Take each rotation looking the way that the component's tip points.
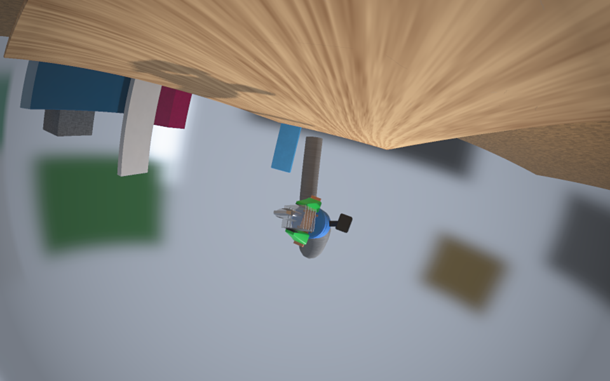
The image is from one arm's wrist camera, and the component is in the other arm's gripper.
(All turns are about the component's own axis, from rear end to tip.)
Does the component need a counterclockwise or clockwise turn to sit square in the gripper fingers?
Counterclockwise
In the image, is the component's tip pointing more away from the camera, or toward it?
Toward
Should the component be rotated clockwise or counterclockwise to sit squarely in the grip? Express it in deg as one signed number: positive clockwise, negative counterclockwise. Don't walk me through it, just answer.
-17
